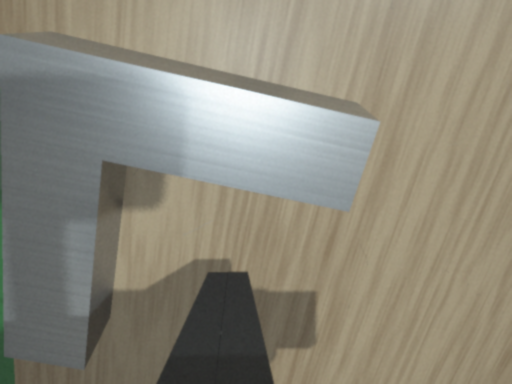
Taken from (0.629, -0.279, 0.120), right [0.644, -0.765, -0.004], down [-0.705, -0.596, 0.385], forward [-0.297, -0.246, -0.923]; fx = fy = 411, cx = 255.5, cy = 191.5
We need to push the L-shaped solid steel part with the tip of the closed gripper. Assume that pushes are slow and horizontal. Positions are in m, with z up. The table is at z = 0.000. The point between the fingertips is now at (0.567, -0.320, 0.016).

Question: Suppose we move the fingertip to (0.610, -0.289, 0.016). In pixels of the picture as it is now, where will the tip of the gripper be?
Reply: (240, 106)

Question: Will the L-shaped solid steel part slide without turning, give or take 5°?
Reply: No.
